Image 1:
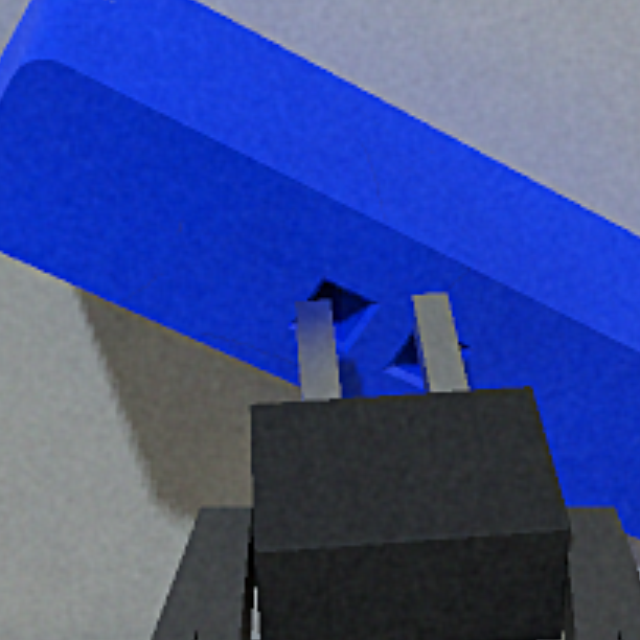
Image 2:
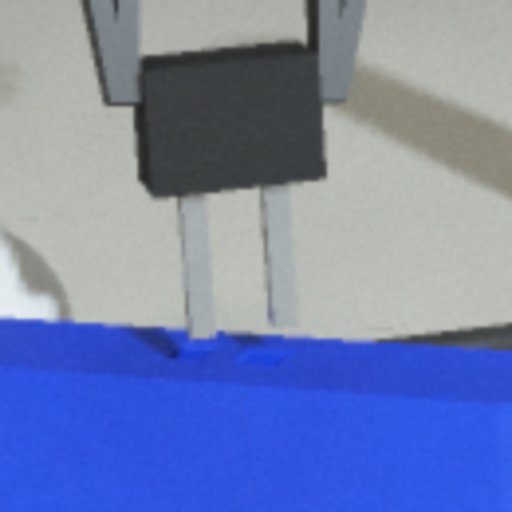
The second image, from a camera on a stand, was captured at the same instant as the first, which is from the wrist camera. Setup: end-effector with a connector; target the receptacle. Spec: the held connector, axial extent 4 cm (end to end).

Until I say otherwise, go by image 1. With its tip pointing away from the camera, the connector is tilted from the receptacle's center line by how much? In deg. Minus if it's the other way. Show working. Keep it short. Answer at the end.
Tip at (371, 311)
30 mm back along its center line: (401, 512)
If it were straight, that would be at (395, 502)
The difference has a component of 10.7 px further from the camera
At about 9.01 px/mm, that's 10.7 / 9.01 = 1.2 mm
Its tail end leans asin(1.2 / 30) = 2° that way, so its tip points nearer to the camera
So: -2

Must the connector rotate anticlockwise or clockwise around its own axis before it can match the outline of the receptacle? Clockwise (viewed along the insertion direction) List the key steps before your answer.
Across its tip, its midline runs from (295, 316) to (446, 307)
Matched to the receptacle, that would run from (306, 281) to (434, 340)
So it's rolled about 32° anticlockwise
So: clockwise

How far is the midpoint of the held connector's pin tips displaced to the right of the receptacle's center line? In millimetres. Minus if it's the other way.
-0.8

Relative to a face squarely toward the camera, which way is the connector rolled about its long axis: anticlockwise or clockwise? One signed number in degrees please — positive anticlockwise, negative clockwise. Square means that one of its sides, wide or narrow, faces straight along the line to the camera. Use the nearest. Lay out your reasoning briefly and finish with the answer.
Across its tip, its midline runs from (295, 316) to (446, 307)
Square to the camera, that would run from (296, 322) to (446, 300)
So it's rolled about 6° clockwise
So: -6

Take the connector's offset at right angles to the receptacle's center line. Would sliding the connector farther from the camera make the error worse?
No

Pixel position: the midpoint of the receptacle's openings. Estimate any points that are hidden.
(382, 338)

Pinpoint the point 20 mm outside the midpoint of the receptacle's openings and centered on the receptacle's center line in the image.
(397, 453)

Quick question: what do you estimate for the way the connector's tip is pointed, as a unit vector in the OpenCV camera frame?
[-0.11, -0.52, 0.85]

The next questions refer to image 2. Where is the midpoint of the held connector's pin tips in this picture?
(243, 329)

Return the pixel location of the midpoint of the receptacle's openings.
(225, 354)

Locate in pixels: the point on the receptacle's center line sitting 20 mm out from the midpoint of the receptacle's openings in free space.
(218, 221)

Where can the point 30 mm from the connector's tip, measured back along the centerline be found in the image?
(227, 123)

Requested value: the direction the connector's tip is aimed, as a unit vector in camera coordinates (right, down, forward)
[0.07, 0.99, 0.09]

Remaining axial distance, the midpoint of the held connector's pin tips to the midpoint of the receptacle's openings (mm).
5.7 mm

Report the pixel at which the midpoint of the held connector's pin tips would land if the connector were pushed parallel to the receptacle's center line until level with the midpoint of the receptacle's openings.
(244, 368)

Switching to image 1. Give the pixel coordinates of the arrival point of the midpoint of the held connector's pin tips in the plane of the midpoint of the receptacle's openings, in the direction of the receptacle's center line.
(368, 282)
